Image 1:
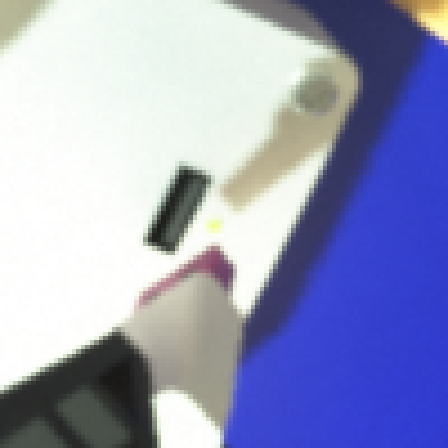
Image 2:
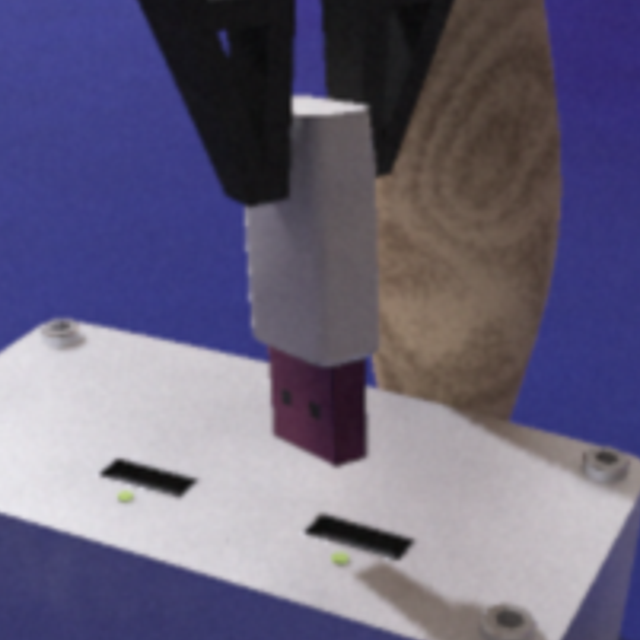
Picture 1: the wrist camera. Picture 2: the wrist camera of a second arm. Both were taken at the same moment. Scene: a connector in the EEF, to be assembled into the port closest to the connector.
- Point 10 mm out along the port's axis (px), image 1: (178, 236)
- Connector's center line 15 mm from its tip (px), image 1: (172, 336)
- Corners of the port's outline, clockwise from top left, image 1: (180, 162), (214, 176), (174, 258), (140, 244)
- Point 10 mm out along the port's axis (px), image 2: (361, 463)
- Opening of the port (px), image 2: (359, 536)
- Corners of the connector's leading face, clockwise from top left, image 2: (271, 436), (304, 426), (369, 458), (335, 469)
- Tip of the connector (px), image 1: (187, 280)
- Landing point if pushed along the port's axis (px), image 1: (184, 244)
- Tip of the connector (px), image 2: (319, 447)

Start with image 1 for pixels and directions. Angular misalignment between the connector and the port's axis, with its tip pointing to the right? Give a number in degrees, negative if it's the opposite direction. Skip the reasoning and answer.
8

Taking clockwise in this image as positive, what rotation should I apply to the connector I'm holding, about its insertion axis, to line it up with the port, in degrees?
-28°

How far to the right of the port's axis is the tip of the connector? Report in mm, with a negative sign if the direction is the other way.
0.7
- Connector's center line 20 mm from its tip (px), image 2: (312, 272)
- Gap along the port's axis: 12.5 mm

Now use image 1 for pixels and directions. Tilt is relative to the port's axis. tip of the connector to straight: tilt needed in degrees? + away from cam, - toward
+2°
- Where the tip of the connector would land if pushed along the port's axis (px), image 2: (318, 540)
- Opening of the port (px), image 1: (177, 210)

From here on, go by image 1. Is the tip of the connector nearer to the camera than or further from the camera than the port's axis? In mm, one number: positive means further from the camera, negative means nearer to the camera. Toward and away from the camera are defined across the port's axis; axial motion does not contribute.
4.8

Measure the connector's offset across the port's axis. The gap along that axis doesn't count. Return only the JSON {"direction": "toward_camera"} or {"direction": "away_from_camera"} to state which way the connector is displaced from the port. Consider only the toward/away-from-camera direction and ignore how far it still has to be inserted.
{"direction": "away_from_camera"}

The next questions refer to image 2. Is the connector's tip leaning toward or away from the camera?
It's leaning toward the camera.
